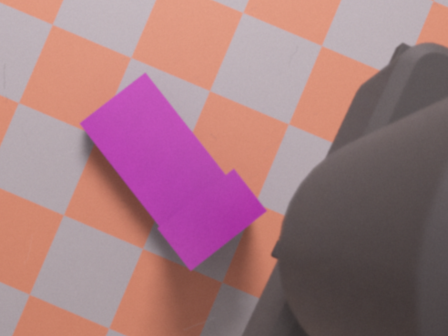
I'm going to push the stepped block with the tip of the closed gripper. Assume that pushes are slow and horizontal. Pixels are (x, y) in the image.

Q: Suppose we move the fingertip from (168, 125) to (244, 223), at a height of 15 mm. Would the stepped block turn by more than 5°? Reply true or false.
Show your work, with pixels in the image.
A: In the image, it goes mostly down.
The center of mass is at (185, 190).
The push's line passes right of the center of mass.
Pushing down, right of the center of mass, turns it clockwise.
Answer: true
